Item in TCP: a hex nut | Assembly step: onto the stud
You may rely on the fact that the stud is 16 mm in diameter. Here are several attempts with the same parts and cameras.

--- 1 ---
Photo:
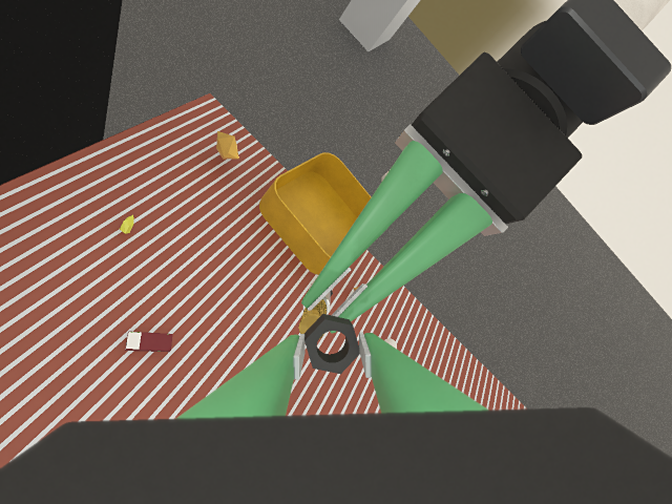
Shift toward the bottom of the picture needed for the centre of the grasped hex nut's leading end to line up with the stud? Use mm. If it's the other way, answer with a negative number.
-4

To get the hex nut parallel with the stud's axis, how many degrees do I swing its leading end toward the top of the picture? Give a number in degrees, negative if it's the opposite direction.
0

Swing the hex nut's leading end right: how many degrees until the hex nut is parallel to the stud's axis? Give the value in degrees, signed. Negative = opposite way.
5
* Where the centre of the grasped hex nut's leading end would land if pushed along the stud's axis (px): [330, 334]
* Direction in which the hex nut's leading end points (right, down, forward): [-0.11, -0.05, 0.99]

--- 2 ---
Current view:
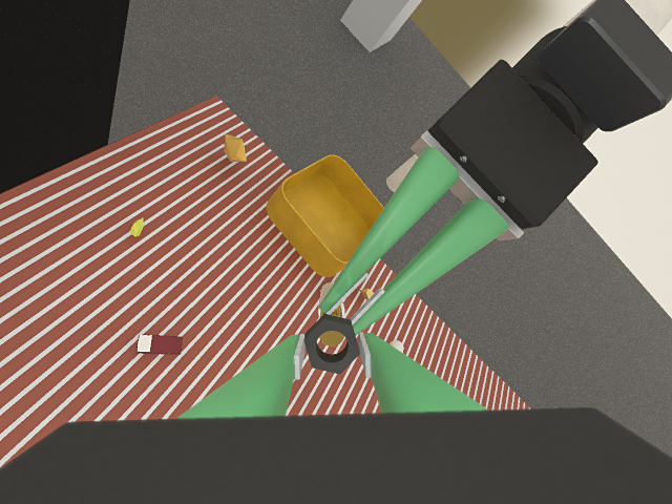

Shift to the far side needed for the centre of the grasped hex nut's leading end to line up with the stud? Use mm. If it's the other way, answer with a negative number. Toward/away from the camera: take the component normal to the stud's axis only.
0

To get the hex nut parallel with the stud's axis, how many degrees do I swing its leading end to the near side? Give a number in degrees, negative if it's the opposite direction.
0

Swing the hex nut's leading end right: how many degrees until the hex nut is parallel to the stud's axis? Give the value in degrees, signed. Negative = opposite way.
0
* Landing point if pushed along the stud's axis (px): [331, 333]
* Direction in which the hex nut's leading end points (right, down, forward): [-0.02, -0.04, 1.00]

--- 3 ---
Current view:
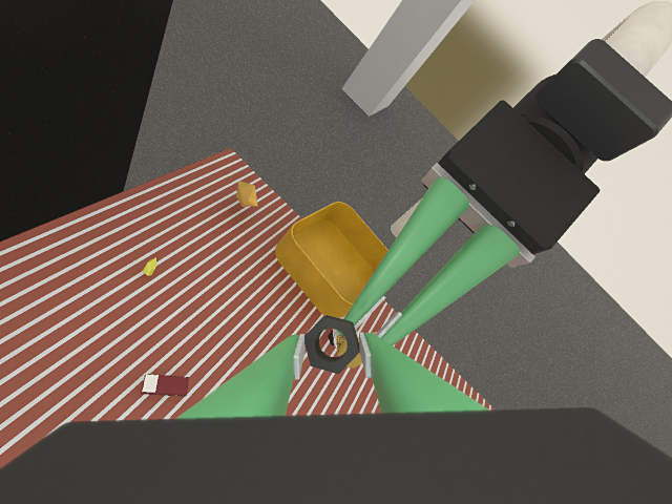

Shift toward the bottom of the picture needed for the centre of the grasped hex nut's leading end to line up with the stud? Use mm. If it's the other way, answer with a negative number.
9

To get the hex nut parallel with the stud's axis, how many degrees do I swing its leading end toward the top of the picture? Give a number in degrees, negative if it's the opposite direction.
0

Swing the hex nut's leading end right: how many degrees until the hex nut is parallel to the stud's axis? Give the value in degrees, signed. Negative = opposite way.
-8
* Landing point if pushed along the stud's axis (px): [333, 338]
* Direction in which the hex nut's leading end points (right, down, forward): [0.12, 0.11, 0.99]

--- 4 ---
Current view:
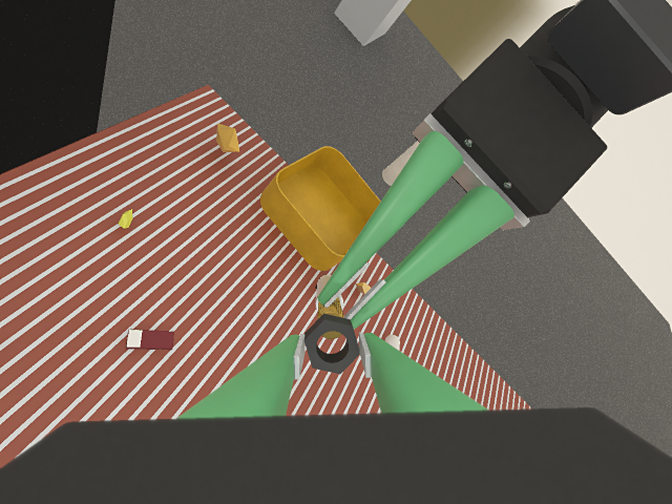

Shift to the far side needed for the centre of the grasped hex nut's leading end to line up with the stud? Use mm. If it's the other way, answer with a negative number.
-7

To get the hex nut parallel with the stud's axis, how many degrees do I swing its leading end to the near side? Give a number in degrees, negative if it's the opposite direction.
-1

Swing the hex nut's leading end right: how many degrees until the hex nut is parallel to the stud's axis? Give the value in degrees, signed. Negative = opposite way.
1
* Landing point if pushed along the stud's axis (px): [331, 337]
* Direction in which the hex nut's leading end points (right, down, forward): [-0.06, -0.07, 1.00]

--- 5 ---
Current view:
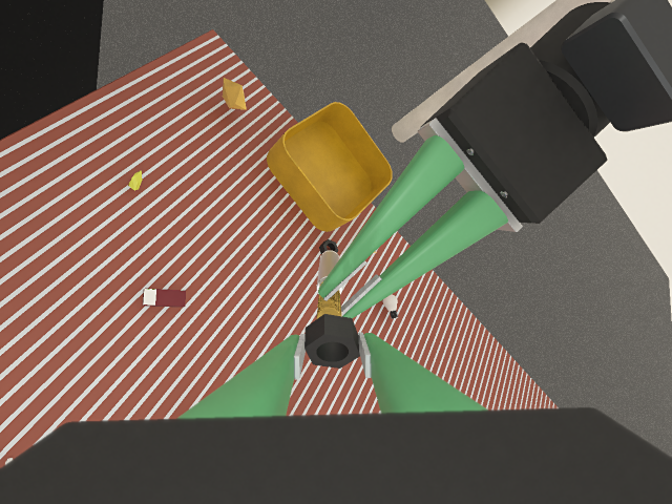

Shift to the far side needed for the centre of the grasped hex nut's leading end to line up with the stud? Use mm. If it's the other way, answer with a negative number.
5

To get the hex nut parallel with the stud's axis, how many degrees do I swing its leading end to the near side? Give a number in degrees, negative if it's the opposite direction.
-25

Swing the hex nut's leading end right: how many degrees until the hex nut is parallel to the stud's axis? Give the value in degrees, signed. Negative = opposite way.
1
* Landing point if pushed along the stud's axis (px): [332, 312]
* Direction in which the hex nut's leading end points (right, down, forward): [-0.02, -0.62, 0.79]
